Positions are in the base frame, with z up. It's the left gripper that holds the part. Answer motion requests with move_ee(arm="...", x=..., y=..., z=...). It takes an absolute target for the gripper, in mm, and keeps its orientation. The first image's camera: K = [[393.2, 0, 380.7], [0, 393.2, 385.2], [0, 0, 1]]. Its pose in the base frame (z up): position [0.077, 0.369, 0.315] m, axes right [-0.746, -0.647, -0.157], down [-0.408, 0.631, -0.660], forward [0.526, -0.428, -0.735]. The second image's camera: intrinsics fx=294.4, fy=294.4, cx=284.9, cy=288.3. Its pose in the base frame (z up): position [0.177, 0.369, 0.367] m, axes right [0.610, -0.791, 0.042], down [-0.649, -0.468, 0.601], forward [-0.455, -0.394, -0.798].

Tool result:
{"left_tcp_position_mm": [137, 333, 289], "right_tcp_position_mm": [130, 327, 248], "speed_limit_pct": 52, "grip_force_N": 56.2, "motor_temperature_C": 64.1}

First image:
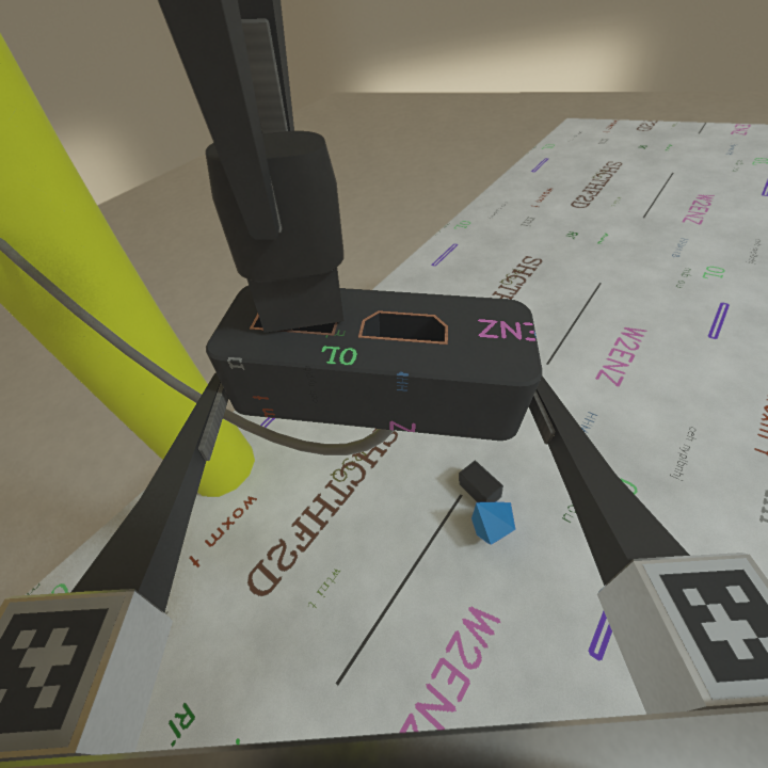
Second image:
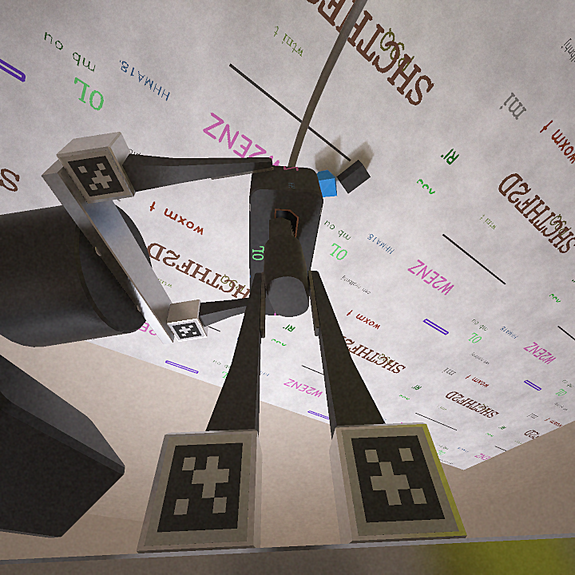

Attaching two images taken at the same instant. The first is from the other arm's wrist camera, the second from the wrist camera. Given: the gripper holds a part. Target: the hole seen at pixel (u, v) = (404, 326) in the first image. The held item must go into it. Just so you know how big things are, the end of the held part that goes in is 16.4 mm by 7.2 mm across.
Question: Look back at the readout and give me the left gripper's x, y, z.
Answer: [137, 333, 289]
